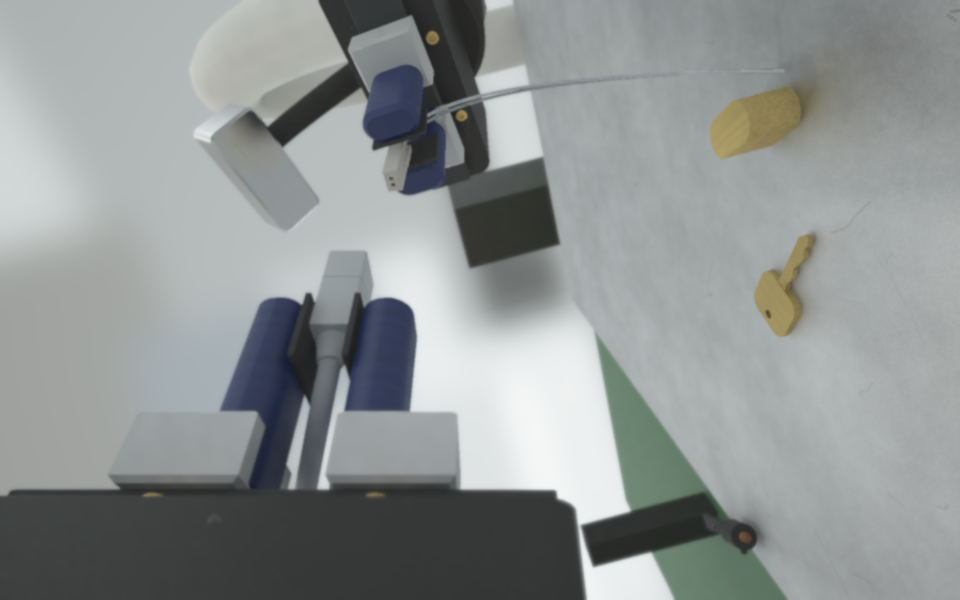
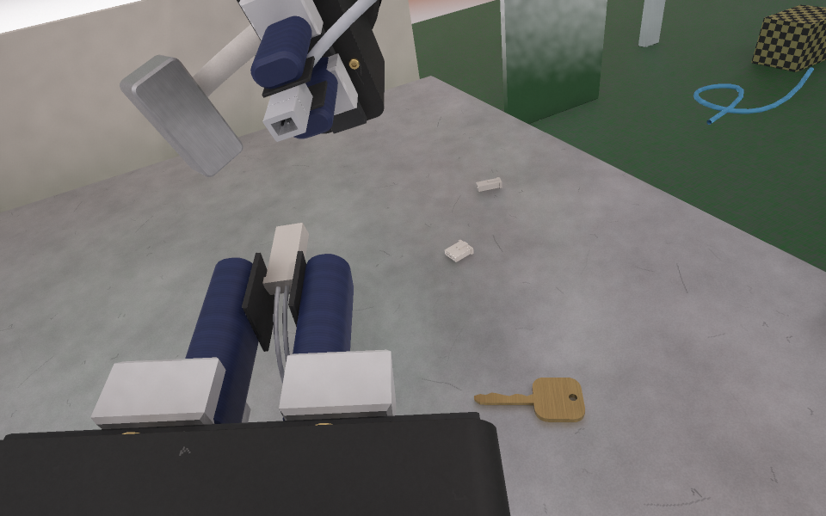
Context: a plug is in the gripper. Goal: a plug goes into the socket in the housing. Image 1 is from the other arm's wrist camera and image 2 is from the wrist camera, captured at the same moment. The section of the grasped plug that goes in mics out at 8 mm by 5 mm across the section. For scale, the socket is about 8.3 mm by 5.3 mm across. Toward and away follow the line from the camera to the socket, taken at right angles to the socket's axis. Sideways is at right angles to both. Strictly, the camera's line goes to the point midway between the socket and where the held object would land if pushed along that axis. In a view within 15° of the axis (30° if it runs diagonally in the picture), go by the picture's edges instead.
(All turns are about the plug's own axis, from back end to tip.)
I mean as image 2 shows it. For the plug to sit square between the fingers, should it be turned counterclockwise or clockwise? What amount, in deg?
10° clockwise
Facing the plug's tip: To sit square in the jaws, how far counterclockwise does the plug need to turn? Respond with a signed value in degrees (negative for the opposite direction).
10
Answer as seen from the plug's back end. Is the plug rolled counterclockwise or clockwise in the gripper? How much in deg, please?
10° counterclockwise
